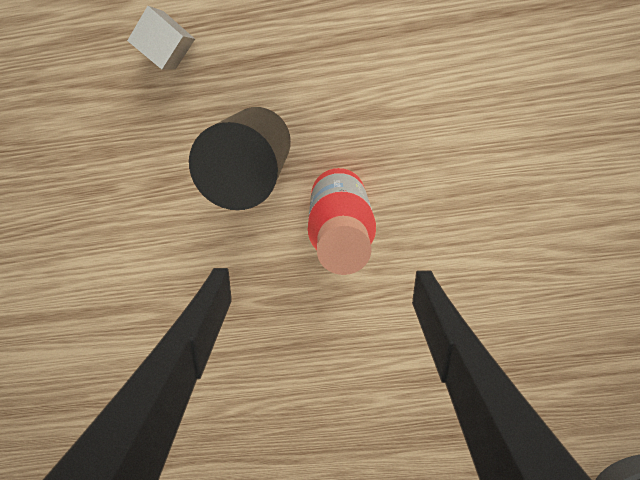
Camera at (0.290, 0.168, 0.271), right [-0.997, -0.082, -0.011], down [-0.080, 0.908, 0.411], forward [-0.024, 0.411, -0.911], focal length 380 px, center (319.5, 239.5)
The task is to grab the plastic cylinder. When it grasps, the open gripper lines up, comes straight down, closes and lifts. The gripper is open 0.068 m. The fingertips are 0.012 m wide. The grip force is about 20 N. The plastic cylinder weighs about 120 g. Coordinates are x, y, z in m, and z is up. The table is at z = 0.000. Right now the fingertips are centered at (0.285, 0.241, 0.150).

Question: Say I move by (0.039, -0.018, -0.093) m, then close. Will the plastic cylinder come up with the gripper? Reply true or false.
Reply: true

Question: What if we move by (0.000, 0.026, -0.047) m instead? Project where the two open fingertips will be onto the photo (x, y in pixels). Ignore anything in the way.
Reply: (251, 281) and (384, 283)

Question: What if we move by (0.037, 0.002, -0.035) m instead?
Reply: (167, 241) and (316, 243)

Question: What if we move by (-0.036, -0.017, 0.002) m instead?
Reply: (330, 255) and (525, 257)

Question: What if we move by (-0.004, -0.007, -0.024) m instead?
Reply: (253, 242) and (415, 244)

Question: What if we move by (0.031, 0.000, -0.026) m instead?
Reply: (171, 247) and (328, 249)

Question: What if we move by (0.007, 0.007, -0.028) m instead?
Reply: (229, 264) and (381, 266)

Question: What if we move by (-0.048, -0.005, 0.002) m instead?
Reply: (361, 285) and (548, 287)

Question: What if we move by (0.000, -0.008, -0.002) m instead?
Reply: (231, 264) and (416, 266)
